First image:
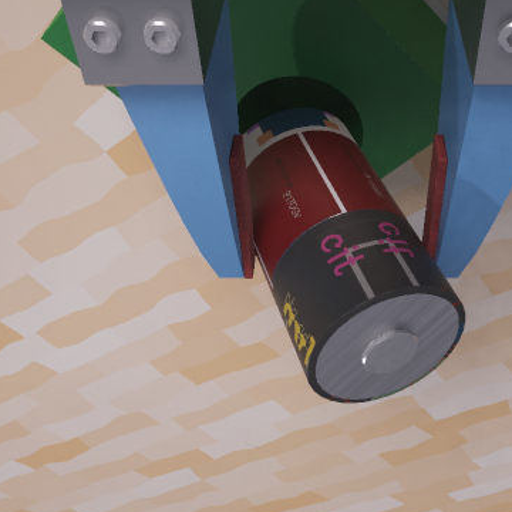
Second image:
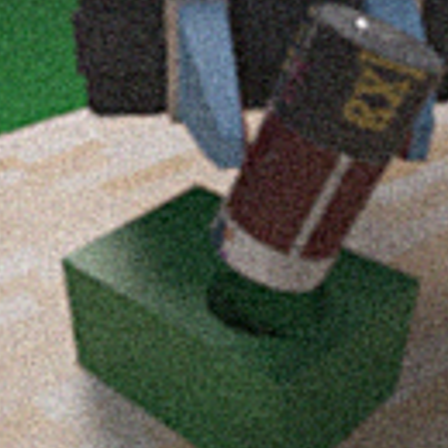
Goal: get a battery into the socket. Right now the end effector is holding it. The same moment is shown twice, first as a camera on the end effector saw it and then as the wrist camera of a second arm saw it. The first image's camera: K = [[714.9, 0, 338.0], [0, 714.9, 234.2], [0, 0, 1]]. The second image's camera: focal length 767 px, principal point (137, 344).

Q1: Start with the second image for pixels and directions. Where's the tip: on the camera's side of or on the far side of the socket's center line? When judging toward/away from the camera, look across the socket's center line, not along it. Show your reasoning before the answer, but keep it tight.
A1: The second image: tip at (266, 252), socket at (266, 298)
The first image: tip at (291, 164), socket at (297, 134)
Let g be the gap along the axis, d the offset away from the second image's camera, and s the offset to the right in the second image
s ≈ -0.8 mm
In the second image it looks 12.6 mm out along the axis: 0.8 g + 0.6 d = 12.6
In the first image it looks 7.6 mm out along the axis: 0.58 g - 0.81 d + 0.03 s = 7.6
Solving: g = 14.8 mm, d = 1.2 mm
Answer: far side

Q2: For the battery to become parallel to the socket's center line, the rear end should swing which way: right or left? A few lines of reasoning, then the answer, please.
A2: Tip at (266, 252)
50 mm back along its center line: (356, 81)
If it were straight, that would be at (276, 70)
The difference has a component of 81.4 px right
At about 4.42 px/mm, that's 81.4 / 4.42 = 18.4 mm
Its rear end leans asin(18.4 / 50) = 22° that way, so its tip points left
Answer: left
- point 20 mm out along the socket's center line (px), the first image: (292, 181)
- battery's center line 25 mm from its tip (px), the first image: (325, 228)
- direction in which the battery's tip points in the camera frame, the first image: [-0.35, -0.65, 0.68]
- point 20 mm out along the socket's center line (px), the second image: (270, 238)
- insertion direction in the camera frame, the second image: [0.06, 0.76, 0.65]
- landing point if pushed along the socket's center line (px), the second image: (264, 295)
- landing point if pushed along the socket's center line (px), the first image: (295, 129)
